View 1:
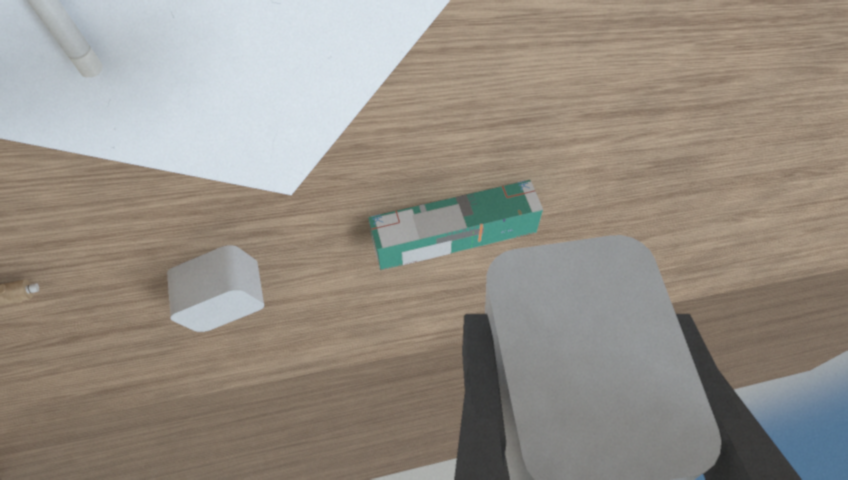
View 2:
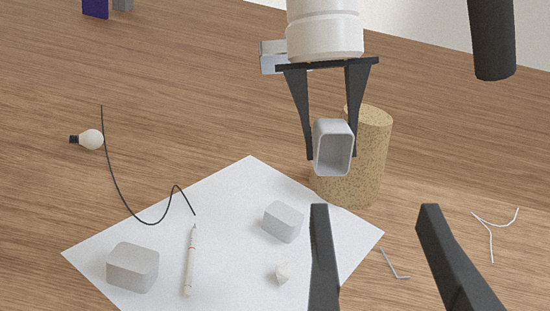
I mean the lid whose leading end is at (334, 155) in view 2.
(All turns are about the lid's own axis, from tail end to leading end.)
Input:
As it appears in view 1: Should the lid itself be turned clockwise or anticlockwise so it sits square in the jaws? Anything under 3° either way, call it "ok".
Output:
clockwise

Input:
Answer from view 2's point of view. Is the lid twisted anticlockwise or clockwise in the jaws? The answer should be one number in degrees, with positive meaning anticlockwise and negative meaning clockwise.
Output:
-7

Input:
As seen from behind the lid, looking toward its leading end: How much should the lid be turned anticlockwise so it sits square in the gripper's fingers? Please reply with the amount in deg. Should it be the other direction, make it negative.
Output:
-7

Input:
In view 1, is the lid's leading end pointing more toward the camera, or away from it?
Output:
away
